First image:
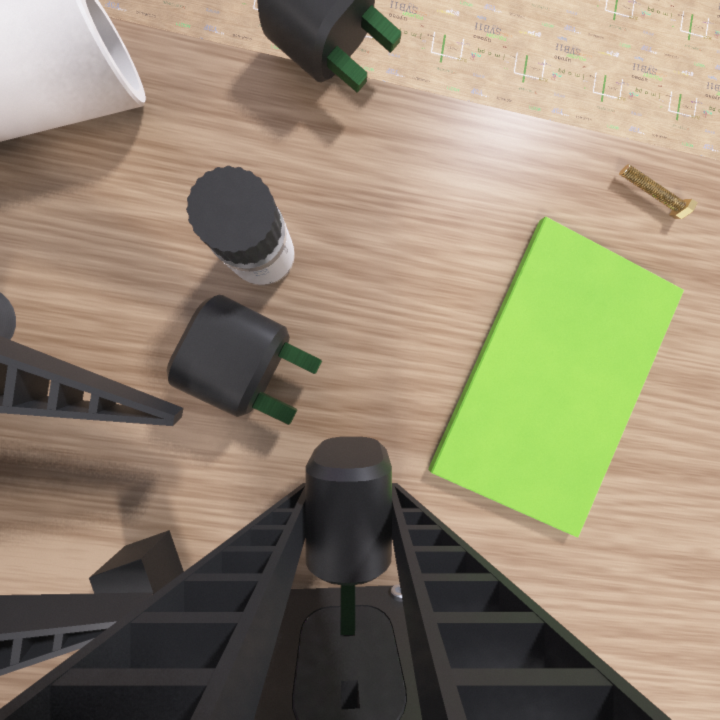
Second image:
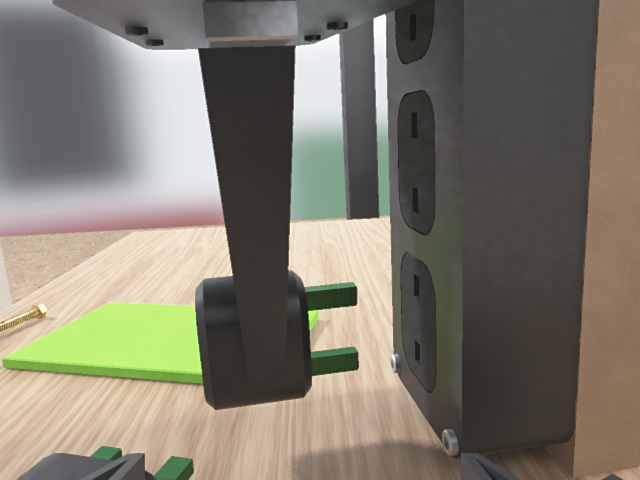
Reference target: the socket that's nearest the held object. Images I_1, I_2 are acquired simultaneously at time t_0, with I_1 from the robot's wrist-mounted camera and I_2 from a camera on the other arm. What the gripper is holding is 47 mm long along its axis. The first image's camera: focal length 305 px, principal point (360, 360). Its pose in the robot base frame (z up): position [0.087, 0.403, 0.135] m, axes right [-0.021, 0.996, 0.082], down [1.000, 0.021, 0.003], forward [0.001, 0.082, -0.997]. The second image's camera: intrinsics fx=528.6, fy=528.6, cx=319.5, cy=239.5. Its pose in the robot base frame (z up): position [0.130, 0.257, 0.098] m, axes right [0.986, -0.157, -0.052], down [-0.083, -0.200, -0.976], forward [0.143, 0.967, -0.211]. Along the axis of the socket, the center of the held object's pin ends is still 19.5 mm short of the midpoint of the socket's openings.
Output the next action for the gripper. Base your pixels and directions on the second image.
Roll the held object 5° anticlockwise, as seen from its back end. Then push it straight in.
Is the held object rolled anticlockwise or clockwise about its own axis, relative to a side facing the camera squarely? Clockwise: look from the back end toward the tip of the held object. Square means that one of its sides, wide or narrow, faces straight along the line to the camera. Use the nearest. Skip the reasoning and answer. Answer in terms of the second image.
clockwise
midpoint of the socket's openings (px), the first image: (348, 656)
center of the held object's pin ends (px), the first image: (349, 596)
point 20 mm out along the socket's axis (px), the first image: (349, 594)
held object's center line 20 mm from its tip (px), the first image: (349, 534)
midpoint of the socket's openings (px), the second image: (416, 320)
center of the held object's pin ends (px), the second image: (356, 326)
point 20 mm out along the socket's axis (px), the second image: (355, 327)
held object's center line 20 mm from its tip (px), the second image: (293, 334)
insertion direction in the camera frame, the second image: [0.99, -0.08, 0.14]
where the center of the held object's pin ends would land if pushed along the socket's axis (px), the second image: (416, 319)
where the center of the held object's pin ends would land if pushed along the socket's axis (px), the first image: (348, 657)
